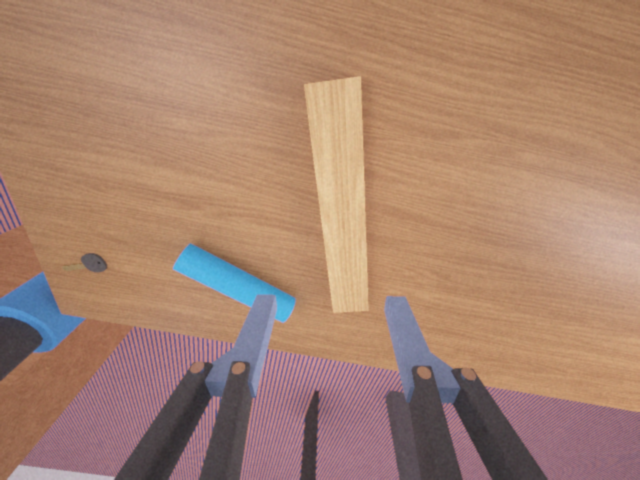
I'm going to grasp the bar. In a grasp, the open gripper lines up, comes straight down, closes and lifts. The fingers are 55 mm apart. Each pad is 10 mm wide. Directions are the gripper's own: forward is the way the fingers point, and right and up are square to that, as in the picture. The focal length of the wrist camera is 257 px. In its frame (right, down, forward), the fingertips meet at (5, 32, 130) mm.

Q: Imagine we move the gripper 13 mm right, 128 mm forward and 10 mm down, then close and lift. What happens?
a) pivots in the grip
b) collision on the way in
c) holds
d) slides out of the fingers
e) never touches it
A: c

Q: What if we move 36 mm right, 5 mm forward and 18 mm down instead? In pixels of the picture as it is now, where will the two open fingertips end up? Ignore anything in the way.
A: (344, 320) and (445, 321)

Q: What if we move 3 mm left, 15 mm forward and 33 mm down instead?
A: (281, 324) and (369, 325)
